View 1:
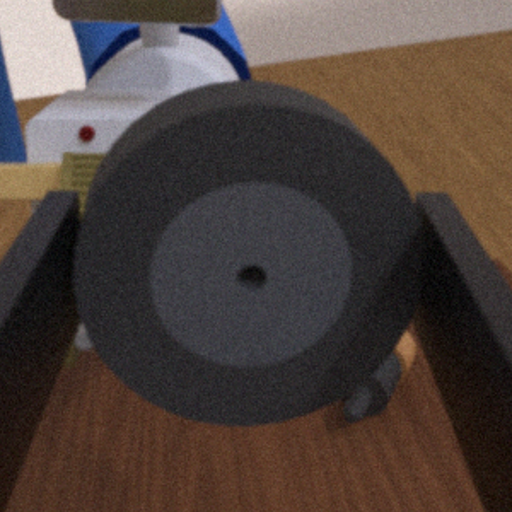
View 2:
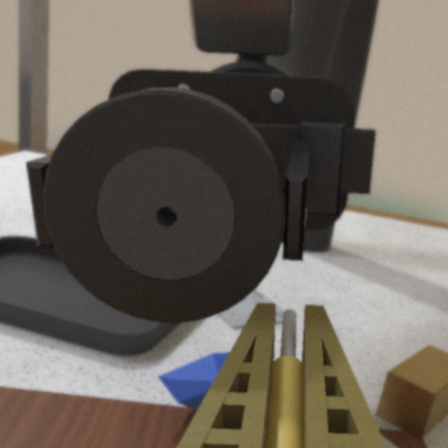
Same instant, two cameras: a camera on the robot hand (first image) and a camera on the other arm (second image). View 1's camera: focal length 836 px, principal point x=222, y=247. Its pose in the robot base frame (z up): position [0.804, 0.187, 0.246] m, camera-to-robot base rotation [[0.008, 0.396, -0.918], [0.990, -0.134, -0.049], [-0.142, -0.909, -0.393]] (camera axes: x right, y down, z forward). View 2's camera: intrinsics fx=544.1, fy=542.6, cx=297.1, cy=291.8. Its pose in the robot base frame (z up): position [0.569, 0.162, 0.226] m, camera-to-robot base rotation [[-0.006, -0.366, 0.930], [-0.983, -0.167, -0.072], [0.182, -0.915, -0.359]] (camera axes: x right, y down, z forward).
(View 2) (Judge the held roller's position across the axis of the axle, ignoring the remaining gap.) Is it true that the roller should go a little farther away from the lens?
Yes
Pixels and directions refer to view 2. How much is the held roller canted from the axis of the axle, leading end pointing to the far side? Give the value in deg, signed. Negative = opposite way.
-5
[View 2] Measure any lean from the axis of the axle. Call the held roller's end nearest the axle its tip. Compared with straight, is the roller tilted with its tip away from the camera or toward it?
It's tilted with its tip toward the camera.
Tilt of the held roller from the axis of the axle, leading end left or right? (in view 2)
Right
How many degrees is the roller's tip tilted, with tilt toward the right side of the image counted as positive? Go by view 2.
4°
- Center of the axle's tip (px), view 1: x=83, y=341
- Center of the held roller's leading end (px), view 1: x=240, y=235
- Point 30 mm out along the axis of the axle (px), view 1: x=49, y=436
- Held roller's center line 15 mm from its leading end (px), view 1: x=250, y=274
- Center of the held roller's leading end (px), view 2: x=166, y=216
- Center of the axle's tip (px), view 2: x=289, y=315
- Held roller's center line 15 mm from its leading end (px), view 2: x=175, y=201
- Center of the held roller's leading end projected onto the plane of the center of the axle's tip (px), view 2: x=162, y=221
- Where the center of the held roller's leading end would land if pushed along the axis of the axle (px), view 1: x=239, y=228
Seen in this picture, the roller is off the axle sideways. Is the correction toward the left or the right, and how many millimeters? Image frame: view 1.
Toward the left, 21.9 mm
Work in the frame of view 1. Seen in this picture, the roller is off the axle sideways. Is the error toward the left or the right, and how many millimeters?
Toward the right, 21.9 mm
